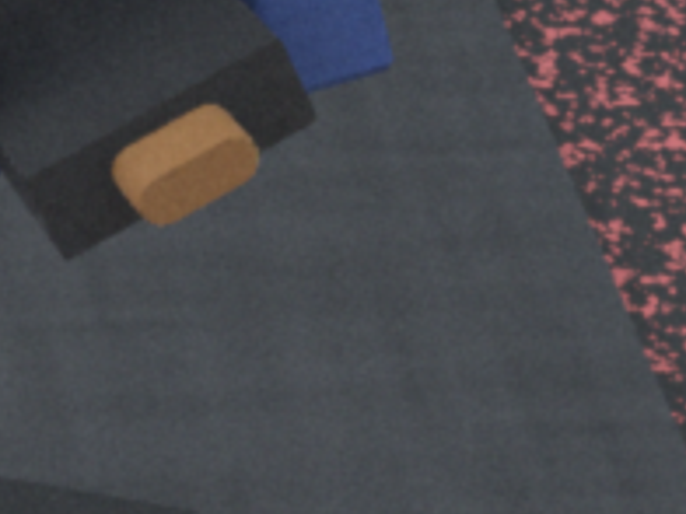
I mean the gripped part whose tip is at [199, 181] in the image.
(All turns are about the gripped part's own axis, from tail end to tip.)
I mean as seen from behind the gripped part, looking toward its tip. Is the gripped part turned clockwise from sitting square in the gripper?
yes
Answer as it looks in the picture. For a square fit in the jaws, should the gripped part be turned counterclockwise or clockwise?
clockwise
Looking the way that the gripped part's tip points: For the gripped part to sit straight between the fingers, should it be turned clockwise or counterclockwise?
counterclockwise
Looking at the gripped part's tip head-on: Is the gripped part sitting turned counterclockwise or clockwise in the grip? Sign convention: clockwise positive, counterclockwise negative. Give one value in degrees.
-14.1
